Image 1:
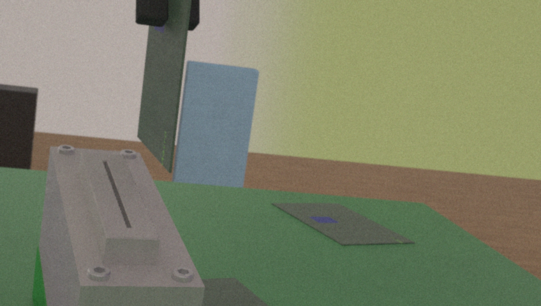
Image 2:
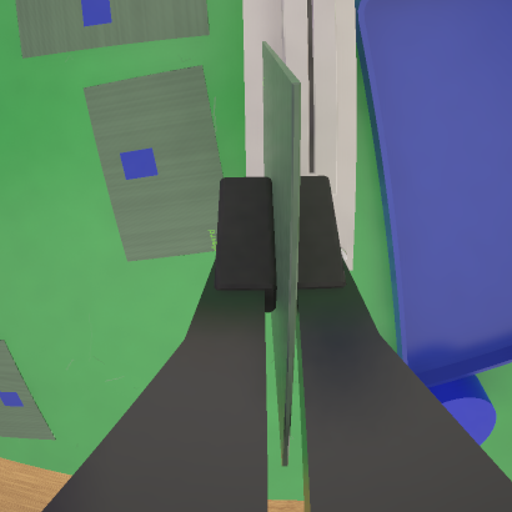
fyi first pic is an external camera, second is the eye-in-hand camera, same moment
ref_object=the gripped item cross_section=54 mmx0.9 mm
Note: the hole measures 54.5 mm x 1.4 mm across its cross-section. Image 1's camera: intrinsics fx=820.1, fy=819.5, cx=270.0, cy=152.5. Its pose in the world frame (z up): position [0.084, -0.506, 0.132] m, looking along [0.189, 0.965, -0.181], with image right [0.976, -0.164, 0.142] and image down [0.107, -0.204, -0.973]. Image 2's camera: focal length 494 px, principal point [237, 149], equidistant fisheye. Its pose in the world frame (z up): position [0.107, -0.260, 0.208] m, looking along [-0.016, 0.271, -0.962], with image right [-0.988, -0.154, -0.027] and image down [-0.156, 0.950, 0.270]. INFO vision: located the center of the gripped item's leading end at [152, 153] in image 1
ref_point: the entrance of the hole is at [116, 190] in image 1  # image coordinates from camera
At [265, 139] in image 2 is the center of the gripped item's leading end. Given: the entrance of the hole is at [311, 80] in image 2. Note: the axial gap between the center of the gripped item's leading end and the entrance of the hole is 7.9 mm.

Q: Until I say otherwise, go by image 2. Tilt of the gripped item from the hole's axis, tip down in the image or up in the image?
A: Up

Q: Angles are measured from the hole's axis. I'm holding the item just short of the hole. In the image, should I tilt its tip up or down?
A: Down

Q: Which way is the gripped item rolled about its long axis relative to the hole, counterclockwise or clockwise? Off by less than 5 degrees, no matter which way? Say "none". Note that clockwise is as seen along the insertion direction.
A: none

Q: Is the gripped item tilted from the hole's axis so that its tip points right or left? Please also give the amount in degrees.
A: Left, 0.7 degrees

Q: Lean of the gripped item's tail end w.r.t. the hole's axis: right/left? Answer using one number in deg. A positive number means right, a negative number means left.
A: 0.7

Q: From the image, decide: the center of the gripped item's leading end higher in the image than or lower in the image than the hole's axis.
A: Lower

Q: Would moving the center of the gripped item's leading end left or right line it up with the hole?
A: Right

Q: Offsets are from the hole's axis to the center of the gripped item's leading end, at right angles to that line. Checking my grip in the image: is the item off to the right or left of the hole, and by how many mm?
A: Left, 13.6 mm
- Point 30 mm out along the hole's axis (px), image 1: [128, 102]
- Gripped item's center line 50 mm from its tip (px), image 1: [168, 7]
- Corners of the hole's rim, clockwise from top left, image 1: [103, 161], [107, 161], [131, 226], [126, 225]
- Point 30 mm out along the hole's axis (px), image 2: [326, 80]
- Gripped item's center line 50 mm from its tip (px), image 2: [275, 206]
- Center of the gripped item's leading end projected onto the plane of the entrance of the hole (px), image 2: [264, 136]
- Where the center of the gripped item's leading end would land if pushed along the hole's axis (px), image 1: [149, 174]
